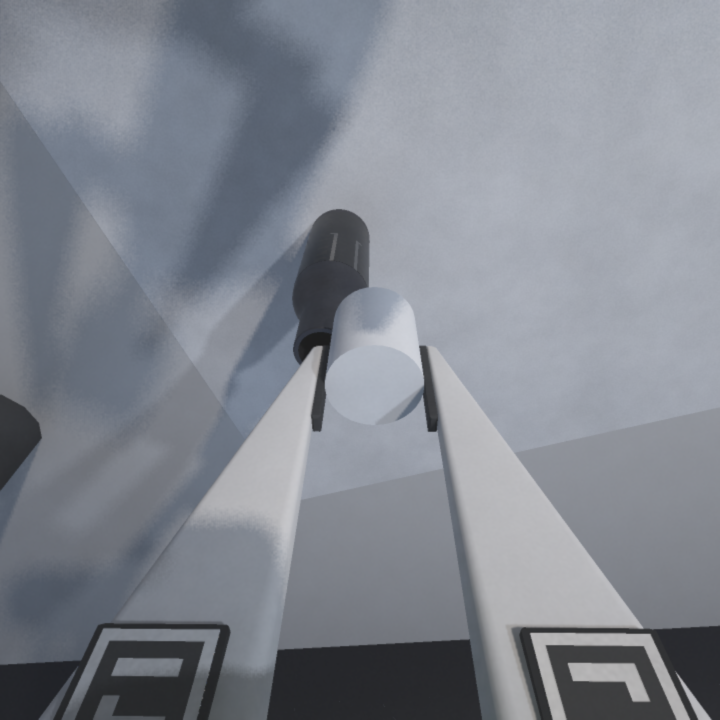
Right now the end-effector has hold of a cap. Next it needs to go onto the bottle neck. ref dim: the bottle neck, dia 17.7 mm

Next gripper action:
Shift the cap 14.6 mm left and 12.7 mm farther from the camera. Then slide it straight on.
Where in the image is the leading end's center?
(374, 323)
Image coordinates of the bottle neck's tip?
(322, 352)
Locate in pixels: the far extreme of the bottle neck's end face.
(320, 375)
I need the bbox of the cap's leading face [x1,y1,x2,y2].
[334, 286, 414, 357]
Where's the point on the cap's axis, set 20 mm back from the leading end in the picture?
(374, 362)
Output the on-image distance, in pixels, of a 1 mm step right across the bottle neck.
3.3
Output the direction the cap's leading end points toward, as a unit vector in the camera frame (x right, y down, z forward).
[0.01, -0.55, 0.83]
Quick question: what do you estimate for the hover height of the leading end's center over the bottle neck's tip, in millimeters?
1.9
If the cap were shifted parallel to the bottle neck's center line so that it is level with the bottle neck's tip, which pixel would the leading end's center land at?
(374, 320)
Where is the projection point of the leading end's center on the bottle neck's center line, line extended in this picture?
(321, 355)
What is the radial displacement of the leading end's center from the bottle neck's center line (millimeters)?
19.4
